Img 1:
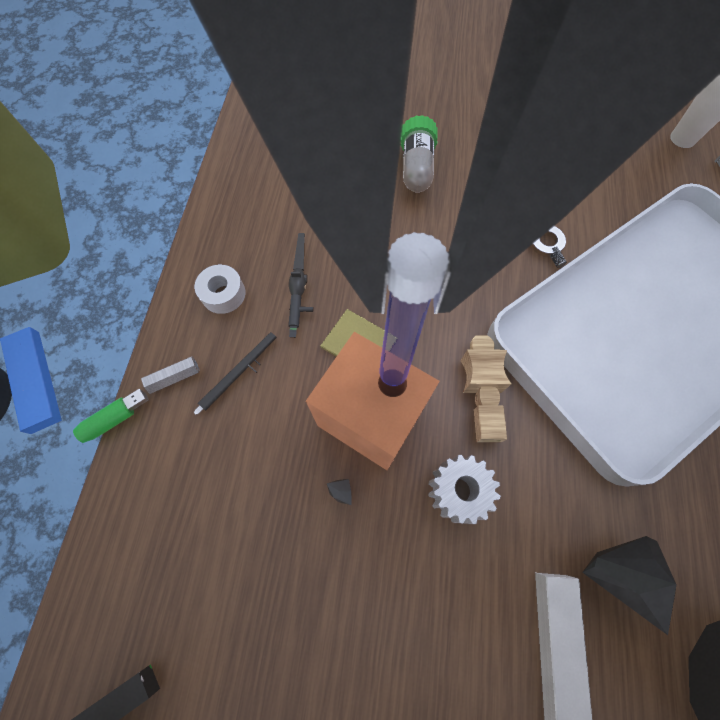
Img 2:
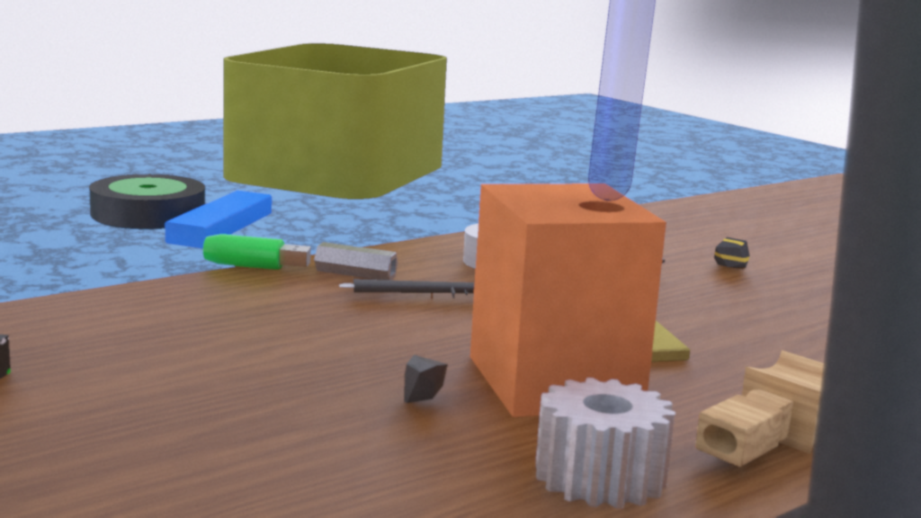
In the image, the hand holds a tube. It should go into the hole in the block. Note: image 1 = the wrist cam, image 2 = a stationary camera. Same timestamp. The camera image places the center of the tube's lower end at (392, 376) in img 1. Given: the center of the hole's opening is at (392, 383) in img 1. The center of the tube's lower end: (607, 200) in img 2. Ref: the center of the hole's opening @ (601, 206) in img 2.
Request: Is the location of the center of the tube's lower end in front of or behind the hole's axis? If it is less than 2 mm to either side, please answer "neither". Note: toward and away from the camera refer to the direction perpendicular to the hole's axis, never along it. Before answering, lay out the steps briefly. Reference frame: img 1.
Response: Img 1: tip at (392, 376), hole at (392, 383)
Img 2: tip at (607, 200), hole at (601, 206)
Let g be the gap along the axis, d the offset away from img 1's camera, and s the offset to the right in img 1
s ≈ -0.8 mm
In img 1 it looks 3.3 mm out along the axis: 0.3 g + 0.95 d + 0.01 s = 3.3
In img 2 it looks 2.3 mm out along the axis: 0.97 g + 0.15 d - 0.18 s = 2.3
Solving: g = 1.8 mm, d = 2.9 mm
Answer: behind
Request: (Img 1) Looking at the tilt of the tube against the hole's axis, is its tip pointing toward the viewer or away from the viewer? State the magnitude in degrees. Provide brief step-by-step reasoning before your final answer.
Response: If it were straight, the tube would be seen about 19° from end-on
It's seen about 21° from end-on
Its rear end leans 21 - 19 = 2° away from the viewer, so its tip points toward the viewer
Answer: toward, 2°
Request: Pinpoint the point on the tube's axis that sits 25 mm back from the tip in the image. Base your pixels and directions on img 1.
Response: (396, 357)
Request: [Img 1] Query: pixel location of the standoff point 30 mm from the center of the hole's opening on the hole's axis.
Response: (397, 363)
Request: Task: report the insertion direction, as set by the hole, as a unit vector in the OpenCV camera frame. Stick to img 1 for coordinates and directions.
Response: [0.00, 0.35, 0.94]
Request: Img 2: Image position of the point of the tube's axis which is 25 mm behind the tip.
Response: (616, 124)
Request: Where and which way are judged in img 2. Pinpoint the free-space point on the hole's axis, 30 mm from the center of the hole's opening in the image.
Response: (610, 115)
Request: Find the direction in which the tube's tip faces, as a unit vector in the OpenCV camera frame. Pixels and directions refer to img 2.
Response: [-0.09, 0.96, 0.26]
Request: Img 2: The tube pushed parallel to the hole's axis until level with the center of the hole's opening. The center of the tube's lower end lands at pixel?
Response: (606, 205)
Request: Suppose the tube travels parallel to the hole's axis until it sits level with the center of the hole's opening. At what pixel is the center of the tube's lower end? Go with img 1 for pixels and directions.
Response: (392, 377)
